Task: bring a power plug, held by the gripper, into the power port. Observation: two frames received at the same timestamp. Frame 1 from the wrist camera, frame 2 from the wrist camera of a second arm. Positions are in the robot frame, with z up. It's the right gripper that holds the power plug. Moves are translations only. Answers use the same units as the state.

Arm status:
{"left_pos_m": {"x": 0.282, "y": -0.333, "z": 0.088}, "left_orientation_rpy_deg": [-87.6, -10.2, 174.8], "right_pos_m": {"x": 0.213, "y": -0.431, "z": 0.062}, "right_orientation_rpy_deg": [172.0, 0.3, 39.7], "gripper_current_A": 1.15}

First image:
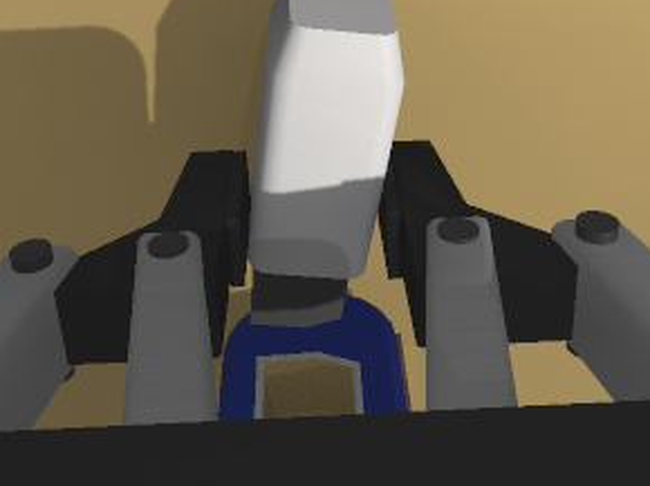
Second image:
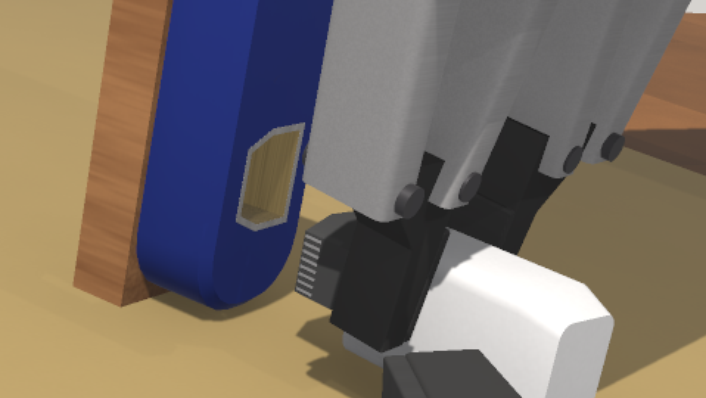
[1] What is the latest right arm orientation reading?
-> [172.0, 0.3, 39.7]
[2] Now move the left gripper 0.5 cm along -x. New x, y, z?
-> {"x": 0.277, "y": -0.333, "z": 0.088}
